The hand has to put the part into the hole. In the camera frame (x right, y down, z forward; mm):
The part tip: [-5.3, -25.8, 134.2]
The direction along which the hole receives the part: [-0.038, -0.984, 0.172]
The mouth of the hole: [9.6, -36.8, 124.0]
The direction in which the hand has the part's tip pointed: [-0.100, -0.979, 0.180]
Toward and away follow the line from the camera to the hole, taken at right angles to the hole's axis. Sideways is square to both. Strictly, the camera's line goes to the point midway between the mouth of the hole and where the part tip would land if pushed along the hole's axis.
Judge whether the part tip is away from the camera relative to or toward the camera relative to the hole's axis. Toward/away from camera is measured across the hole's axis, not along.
Away
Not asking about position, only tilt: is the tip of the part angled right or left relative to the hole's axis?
Left
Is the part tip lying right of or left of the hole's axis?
Left
